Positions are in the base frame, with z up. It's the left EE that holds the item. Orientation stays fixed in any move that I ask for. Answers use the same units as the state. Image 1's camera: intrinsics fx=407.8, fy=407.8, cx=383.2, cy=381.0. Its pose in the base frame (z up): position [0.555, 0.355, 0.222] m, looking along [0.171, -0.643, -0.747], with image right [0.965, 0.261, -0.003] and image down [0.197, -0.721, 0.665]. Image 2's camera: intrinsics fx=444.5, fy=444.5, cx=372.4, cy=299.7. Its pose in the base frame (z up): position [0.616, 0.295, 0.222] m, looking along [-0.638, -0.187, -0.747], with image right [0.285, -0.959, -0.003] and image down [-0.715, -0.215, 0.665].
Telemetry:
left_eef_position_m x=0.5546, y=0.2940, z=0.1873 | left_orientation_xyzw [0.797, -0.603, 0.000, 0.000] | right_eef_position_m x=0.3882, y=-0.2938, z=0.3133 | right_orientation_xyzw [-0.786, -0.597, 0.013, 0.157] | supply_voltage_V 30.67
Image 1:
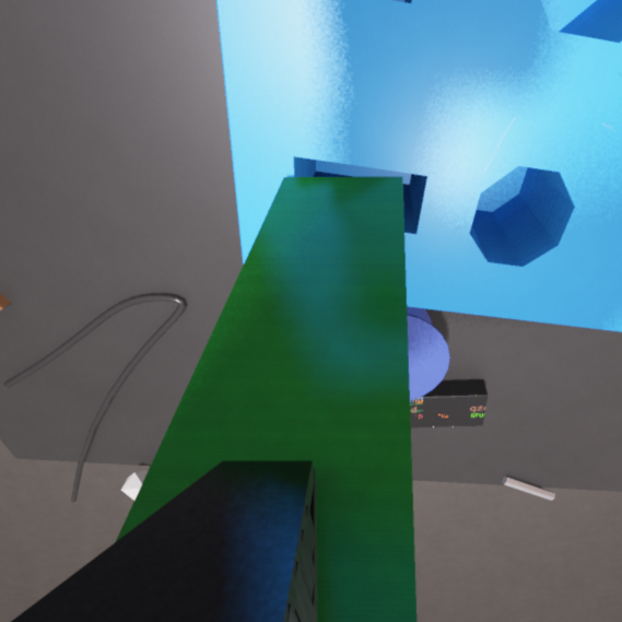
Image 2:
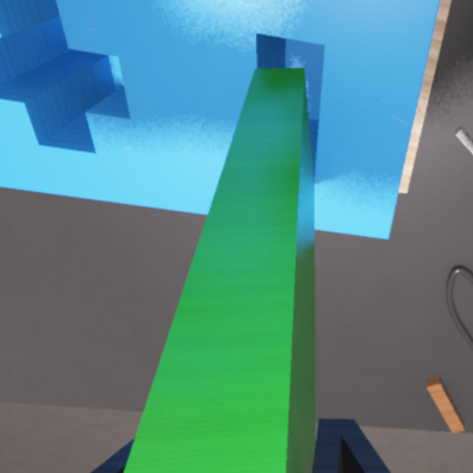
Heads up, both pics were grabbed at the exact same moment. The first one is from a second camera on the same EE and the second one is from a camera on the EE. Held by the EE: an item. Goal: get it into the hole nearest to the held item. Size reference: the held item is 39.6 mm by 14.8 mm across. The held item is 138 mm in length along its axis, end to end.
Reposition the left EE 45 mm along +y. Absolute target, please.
x=0.5546, y=0.3390, z=0.1873
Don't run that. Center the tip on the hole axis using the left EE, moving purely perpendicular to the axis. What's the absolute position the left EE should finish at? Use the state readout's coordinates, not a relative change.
x=0.5592, y=0.2949, z=0.1873
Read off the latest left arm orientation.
[0.797, -0.603, 0.000, 0.000]
